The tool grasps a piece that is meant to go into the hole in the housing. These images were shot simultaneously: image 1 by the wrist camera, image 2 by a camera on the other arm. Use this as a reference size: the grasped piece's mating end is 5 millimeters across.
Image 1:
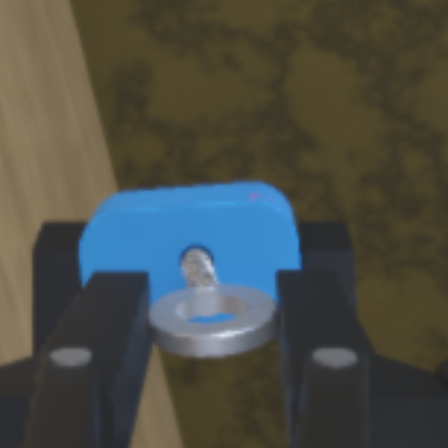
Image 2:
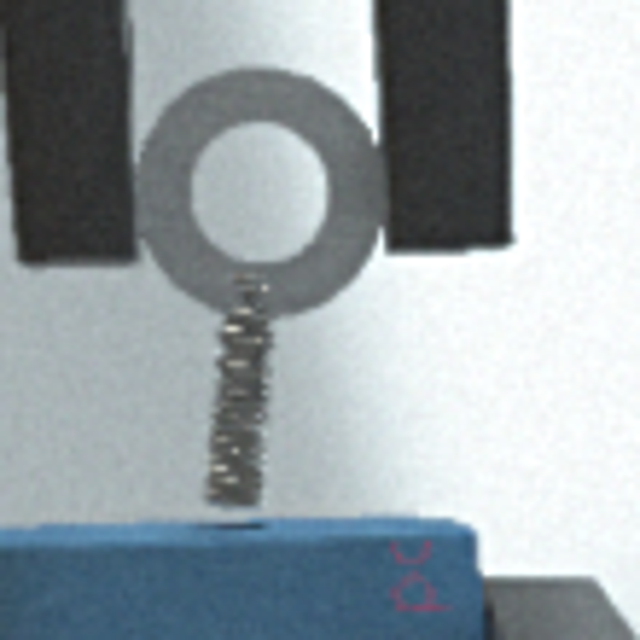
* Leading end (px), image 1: [195, 263]
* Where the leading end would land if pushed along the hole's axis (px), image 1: [196, 260]
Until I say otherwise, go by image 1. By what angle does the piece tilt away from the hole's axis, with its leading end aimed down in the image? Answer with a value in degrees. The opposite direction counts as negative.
-4
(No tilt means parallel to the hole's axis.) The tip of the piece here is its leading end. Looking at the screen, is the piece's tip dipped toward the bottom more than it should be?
No
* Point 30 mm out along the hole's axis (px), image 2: [215, 132]
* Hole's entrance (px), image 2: [234, 526]
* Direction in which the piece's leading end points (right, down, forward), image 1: [-0.03, -0.09, 1.00]
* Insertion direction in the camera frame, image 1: [0.11, -0.01, 0.99]
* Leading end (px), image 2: [232, 504]
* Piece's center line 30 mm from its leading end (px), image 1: [217, 335]
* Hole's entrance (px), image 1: [196, 261]
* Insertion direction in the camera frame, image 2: [0.03, 0.98, -0.20]
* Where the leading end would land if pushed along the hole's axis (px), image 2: [233, 526]
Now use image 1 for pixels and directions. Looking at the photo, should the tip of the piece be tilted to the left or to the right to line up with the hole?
To the right.
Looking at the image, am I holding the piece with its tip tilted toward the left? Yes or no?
Yes
